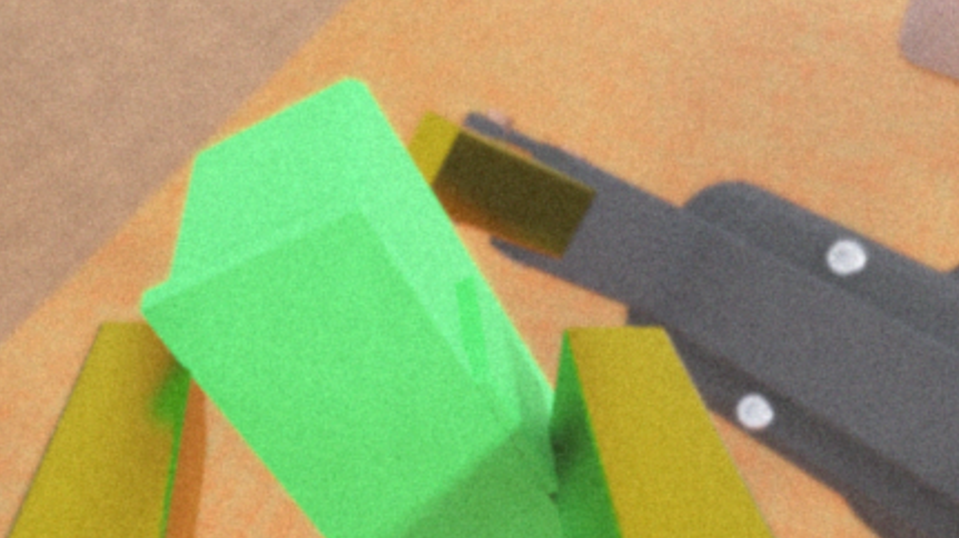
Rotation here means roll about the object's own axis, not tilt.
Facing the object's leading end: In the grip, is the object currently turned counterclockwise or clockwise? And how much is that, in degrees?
Clockwise, 30°
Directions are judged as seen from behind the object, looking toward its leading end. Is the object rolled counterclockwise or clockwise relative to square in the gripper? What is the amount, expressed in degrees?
Counterclockwise, 30°
